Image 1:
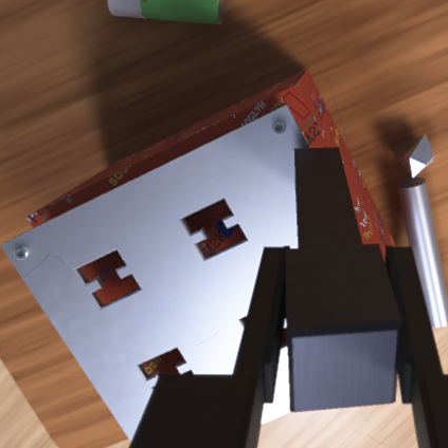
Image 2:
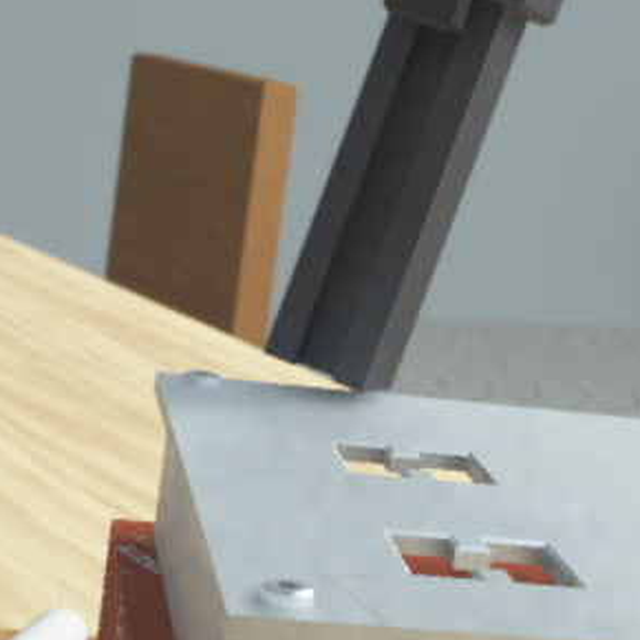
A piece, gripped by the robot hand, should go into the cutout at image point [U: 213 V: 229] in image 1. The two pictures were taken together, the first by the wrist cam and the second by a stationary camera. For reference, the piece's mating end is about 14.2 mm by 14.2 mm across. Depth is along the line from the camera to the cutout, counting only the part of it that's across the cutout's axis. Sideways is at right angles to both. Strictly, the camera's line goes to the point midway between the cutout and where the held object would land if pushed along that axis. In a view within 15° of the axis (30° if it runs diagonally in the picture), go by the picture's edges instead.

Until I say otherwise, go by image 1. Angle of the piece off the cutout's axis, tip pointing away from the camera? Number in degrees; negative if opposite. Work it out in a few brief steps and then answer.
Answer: Tip at [316, 167]
50 mm back along its center line: [330, 270]
If it were straight, that would be at [307, 232]
The difference has a component of 29.2 px away from the camera
At about 4.17 px/mm, that's 29.2 / 4.17 = 7.0 mm
Its tail end leans asin(7.0 / 50) = 8° that way, so its tip points toward the camera
Answer: -8
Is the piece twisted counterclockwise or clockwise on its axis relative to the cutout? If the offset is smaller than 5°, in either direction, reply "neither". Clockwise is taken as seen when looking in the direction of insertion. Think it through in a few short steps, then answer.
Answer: Across its tip, its midline runs from [294, 168] to [338, 166]
Matched to the cutout, that would run from [297, 177] to [336, 158]
So it's rolled about 26° clockwise
Answer: Clockwise
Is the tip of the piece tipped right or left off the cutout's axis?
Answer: Left
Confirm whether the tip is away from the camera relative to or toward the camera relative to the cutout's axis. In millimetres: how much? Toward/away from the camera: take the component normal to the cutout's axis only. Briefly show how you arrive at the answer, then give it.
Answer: Image 1: tip at [316, 167], cutout at [213, 229]
Image 2: tip at [327, 371], cutout at [411, 461]
Let g be the gap along the axis, d the offset away from image 1's camera, and s the offset to the right in image 1
s ≈ 23.1 mm
In image 1 it looks -32.2 mm out along the axis: 0.46 g + 0.88 d - 0.13 s = -32.2
In image 2 it looks 10.3 mm out along the axis: 0.98 g - 0.13 d + 0.16 s = 10.3
Solving: g = 2.2 mm, d = -34.3 mm
Answer: 34.3 mm toward
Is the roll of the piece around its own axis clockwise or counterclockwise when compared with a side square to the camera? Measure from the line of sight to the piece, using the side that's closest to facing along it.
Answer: Clockwise
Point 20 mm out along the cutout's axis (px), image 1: [196, 257]
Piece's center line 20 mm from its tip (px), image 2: [380, 230]
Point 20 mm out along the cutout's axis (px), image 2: [435, 291]
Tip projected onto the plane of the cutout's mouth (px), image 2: [325, 388]
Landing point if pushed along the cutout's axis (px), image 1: [317, 165]
